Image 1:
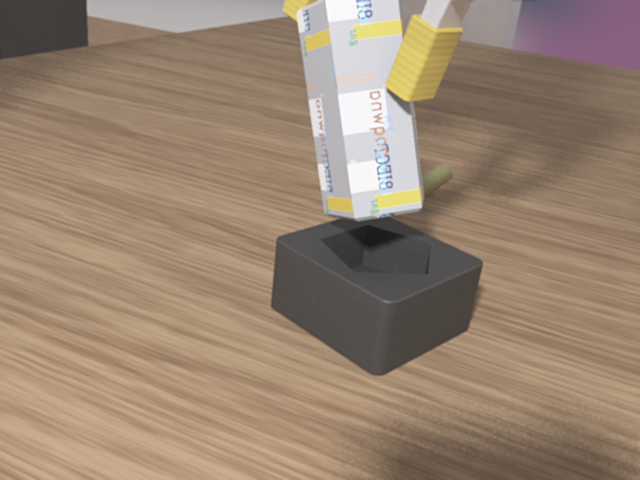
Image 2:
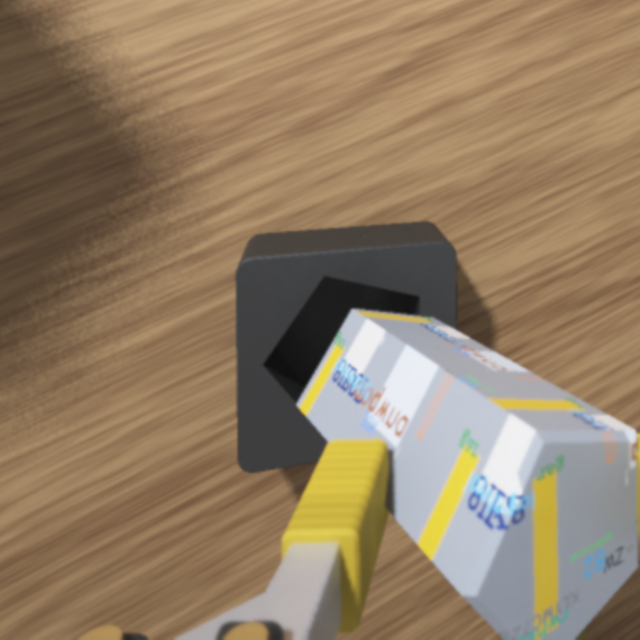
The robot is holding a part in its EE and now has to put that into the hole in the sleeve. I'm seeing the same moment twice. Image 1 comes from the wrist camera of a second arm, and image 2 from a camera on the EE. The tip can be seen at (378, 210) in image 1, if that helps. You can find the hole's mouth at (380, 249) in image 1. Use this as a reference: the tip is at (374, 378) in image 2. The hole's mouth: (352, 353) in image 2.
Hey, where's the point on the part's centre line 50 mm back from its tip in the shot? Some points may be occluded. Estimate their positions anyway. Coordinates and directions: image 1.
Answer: (359, 56)

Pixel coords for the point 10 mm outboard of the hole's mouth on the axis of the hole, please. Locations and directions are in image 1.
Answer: (384, 222)

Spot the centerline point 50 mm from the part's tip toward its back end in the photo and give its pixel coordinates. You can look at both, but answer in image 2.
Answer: (503, 483)

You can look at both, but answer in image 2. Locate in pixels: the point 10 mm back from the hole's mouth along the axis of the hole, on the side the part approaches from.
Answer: (354, 370)

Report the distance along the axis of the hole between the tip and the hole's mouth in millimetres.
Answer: 12 mm

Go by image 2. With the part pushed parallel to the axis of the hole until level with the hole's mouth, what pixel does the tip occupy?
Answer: (370, 356)

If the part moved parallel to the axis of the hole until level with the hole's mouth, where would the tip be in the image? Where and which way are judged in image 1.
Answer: (373, 243)

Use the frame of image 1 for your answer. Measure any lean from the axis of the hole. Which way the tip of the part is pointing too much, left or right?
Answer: It points too much to the right.

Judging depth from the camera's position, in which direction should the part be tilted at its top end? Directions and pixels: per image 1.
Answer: Toward the camera's position

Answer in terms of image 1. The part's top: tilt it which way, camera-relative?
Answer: Toward the camera.

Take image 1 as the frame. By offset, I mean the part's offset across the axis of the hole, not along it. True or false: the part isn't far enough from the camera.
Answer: False

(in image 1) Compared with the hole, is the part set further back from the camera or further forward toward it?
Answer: Further back

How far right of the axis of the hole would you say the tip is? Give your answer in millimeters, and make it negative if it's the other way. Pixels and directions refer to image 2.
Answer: 4

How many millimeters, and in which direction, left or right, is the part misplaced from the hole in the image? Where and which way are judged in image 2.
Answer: 4 mm, right
